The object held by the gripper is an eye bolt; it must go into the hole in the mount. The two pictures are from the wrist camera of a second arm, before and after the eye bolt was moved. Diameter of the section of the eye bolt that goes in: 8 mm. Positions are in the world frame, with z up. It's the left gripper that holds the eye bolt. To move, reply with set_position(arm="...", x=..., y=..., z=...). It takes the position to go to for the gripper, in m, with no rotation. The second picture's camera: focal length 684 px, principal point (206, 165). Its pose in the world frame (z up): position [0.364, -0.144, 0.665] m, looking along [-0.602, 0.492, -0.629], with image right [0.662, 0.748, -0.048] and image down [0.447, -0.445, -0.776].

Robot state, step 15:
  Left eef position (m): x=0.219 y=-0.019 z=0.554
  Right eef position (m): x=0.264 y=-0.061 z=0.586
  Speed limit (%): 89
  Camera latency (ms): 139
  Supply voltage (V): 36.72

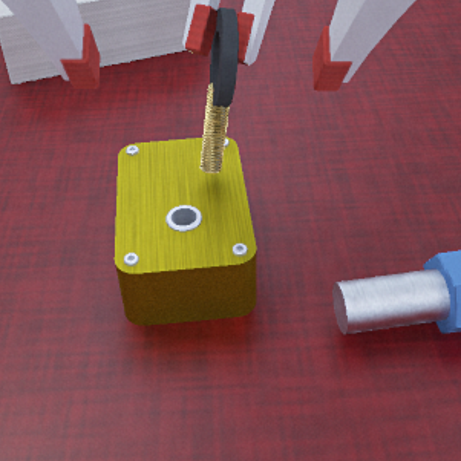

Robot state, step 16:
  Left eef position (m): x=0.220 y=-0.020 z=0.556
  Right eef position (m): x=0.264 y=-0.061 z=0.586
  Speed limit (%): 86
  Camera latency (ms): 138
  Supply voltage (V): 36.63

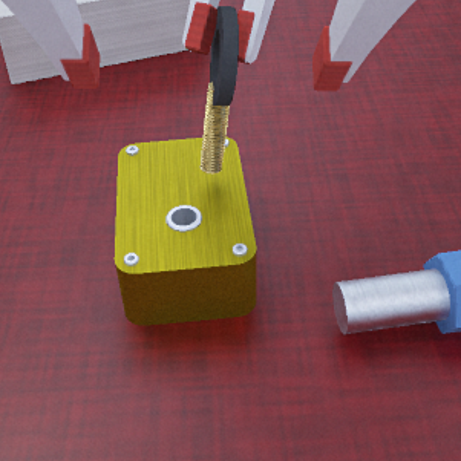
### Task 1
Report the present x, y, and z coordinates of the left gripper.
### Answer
x=0.220 y=-0.020 z=0.556
